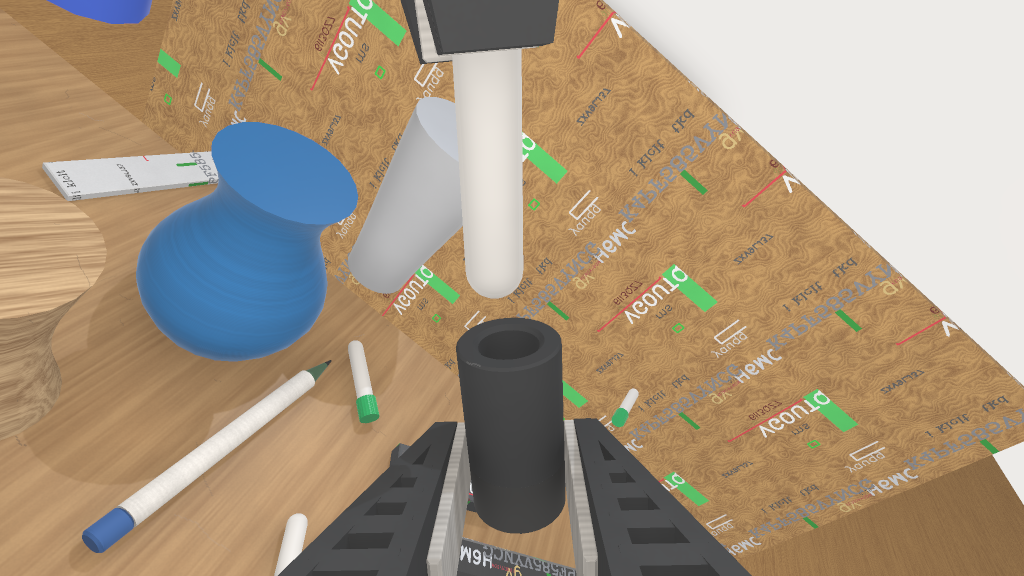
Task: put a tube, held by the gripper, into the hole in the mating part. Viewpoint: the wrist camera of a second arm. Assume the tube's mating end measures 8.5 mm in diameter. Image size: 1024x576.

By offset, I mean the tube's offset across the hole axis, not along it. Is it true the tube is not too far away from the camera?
Yes

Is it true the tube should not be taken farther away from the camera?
No

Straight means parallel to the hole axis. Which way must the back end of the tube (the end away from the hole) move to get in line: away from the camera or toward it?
Away from the camera

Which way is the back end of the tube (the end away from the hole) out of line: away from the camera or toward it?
Toward it

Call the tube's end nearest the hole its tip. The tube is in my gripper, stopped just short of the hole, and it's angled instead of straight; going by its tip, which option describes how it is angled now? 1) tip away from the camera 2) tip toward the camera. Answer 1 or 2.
1

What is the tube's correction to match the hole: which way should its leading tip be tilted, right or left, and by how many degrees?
Right, 2 degrees

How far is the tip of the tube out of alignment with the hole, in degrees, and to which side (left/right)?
2 degrees, left

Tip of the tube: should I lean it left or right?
Right.

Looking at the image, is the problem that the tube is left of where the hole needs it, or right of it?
It's left of it.

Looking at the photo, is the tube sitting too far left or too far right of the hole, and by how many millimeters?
Too far left, 1.5 mm
